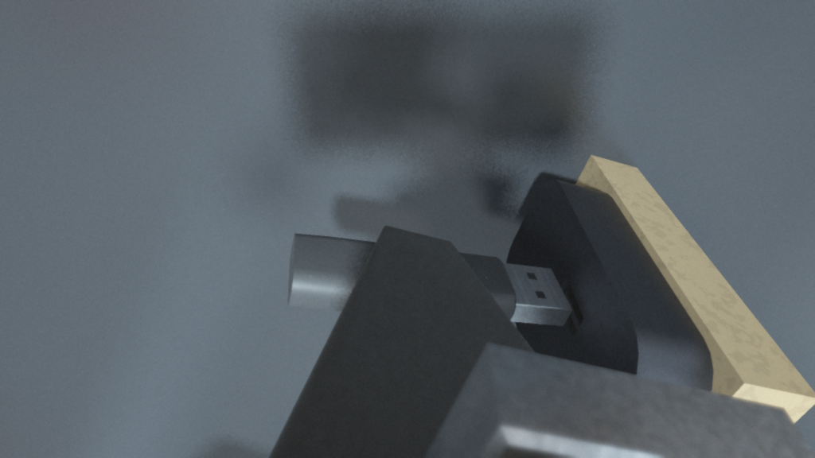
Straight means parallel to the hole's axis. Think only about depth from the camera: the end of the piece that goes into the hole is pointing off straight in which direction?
Away from the camera

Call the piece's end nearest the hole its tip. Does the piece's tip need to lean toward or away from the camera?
It needs to lean toward the camera.

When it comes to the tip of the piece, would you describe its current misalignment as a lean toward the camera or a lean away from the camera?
Away

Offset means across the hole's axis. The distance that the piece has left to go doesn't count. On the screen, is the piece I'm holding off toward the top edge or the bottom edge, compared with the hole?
top

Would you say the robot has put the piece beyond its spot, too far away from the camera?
Yes

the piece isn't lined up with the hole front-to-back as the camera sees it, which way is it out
back, away from the camera

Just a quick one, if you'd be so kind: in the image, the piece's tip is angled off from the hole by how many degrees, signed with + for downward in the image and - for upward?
-5.9°

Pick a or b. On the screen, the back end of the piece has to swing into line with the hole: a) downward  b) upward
b
